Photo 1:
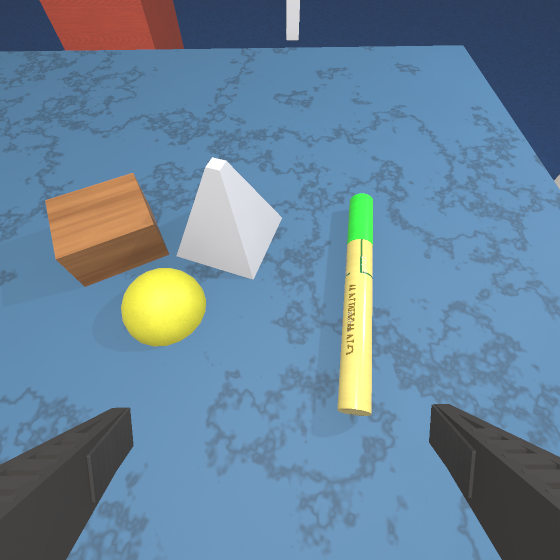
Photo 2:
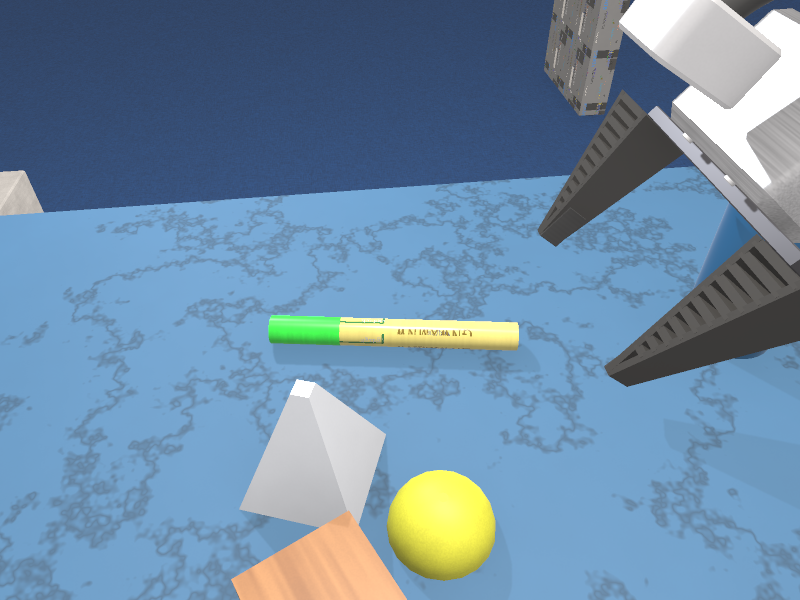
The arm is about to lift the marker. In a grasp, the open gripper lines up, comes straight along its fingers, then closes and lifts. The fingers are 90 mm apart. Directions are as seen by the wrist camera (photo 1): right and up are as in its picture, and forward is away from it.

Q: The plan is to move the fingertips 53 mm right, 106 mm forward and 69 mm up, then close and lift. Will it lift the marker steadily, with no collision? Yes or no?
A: Yes
